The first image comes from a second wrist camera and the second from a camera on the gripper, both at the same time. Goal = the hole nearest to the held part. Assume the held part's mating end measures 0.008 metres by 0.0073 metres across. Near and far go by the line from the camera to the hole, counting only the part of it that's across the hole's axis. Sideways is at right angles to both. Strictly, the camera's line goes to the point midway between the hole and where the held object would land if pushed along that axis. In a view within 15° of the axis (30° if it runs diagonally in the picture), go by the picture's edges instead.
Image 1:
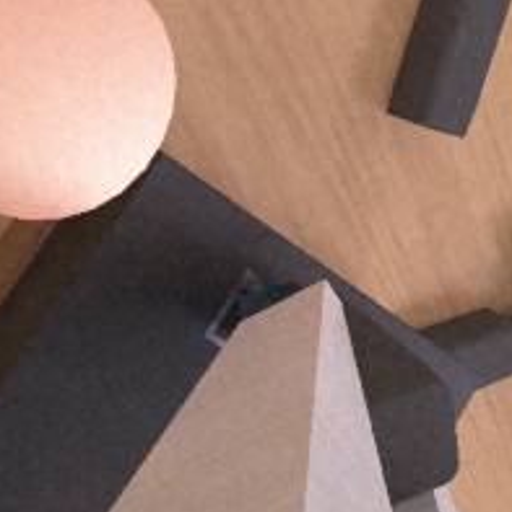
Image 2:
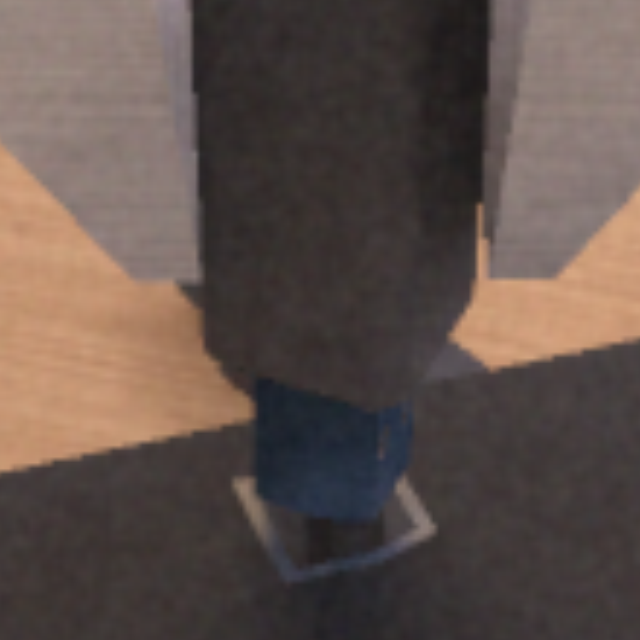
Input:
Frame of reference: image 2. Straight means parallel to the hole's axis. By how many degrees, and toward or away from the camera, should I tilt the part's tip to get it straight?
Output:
8 degrees, toward the camera.
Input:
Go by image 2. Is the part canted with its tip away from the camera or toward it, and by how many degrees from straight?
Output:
Tip away from the camera, 8°
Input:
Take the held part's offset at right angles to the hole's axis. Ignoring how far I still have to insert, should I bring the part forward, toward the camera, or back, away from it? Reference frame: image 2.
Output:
I should bring it forward.
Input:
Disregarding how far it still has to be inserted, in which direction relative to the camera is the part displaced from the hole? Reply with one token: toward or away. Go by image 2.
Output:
away
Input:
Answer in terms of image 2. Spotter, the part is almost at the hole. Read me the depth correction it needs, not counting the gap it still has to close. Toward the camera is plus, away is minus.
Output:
+2 mm
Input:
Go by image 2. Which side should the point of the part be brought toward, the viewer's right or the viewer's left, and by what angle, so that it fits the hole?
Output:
The viewer's right, 2°
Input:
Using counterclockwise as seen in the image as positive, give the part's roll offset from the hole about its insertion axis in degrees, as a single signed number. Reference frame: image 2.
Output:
-42
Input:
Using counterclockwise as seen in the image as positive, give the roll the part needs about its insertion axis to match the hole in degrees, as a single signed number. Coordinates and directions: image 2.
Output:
42
